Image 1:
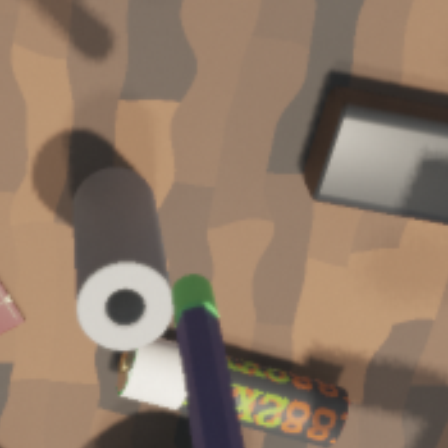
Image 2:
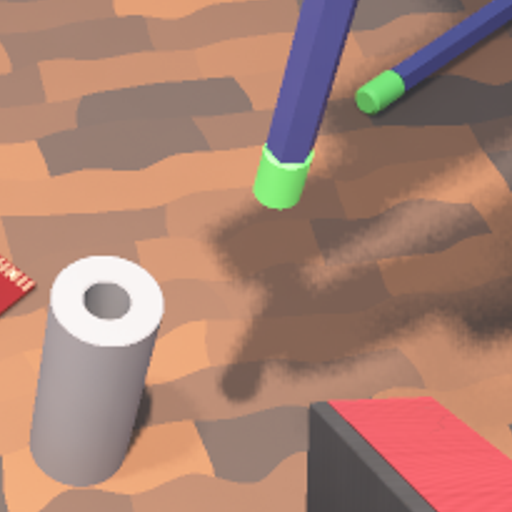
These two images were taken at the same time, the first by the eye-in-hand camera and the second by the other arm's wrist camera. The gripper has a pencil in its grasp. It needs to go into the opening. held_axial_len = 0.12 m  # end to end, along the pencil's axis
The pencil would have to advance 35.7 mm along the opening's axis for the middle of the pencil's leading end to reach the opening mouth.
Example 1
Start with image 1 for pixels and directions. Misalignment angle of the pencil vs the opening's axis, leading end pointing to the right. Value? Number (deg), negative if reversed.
1
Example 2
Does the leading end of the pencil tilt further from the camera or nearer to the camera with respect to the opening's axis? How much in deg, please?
Nearer, 2°
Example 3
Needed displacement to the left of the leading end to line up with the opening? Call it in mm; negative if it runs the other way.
14.2
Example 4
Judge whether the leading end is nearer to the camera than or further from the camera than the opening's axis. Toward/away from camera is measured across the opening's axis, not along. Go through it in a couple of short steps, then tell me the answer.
Image 1: leading end at [191, 290], opening at [125, 308]
Image 2: leading end at [276, 194], opening at [107, 299]
Let g be the gap along the axis, d the offset away from image 1's camera, and s the offset to the right in image 1
s ≈ 14.2 mm
In image 1 it looks -1.8 mm out along the axis: 0.47 g + 0.88 d - 0.05 s = -1.8
In image 2 it looks 23.2 mm out along the axis: 0.61 g - 0.5 d - 0.62 s = 23.2
Solving: g = 35.8 mm, d = -20.4 mm
Final answer: Nearer
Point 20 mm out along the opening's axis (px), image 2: [121, 233]
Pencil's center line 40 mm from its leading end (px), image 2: [326, 16]
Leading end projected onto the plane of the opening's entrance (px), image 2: [234, 317]
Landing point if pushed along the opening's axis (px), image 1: [175, 213]
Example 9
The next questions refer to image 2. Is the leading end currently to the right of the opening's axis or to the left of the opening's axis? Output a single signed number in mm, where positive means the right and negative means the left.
24.6
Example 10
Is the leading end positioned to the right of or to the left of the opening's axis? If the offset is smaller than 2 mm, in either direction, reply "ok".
Right
